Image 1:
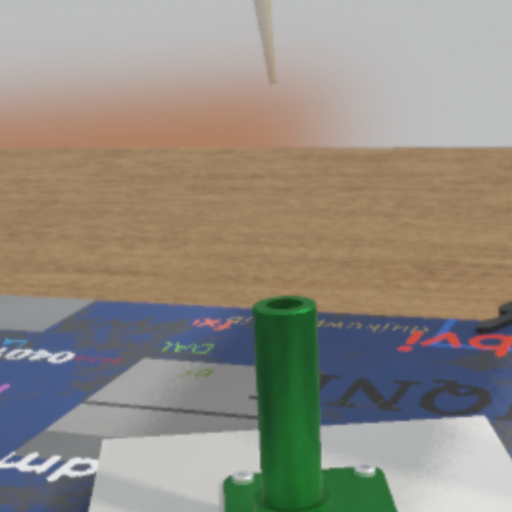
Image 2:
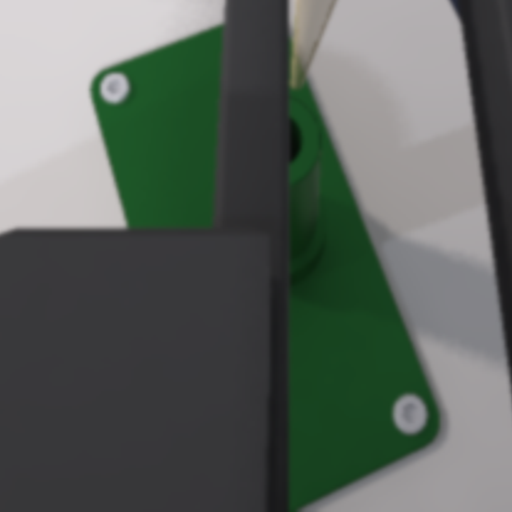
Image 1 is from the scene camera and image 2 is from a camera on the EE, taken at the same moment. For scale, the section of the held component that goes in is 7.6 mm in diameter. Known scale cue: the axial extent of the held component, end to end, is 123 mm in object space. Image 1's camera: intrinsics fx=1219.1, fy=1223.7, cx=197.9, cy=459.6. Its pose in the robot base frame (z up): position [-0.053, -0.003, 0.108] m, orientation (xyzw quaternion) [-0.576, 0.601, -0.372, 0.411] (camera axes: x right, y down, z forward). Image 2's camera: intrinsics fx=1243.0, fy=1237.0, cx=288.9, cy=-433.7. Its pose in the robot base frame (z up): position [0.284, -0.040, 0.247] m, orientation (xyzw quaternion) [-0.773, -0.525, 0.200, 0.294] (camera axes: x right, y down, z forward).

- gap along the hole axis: 4.84 cm
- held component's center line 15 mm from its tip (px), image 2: (307, 35)
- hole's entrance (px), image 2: (276, 139)
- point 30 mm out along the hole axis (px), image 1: (279, 172)
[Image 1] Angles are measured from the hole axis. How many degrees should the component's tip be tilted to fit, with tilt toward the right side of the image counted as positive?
-5°
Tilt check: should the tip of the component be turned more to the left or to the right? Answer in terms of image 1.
left
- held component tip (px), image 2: (296, 83)
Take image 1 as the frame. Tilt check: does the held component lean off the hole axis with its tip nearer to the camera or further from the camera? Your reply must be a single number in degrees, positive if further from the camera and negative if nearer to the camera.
1
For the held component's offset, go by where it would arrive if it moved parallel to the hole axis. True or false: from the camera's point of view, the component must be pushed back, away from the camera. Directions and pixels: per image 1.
False
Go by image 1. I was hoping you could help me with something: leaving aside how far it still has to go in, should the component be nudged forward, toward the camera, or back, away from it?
forward
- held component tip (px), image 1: (273, 83)
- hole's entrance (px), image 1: (284, 303)
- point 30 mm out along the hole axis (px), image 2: (274, 75)
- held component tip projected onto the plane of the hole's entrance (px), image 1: (281, 294)
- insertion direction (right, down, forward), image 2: [0.00, 0.66, 0.75]
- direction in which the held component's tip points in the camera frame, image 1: [0.16, 0.91, 0.39]
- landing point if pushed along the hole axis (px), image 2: (295, 188)
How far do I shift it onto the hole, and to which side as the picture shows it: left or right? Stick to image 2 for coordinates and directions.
3.1 mm to the left
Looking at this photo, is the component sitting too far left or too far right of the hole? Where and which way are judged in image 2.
It's sitting too far right.
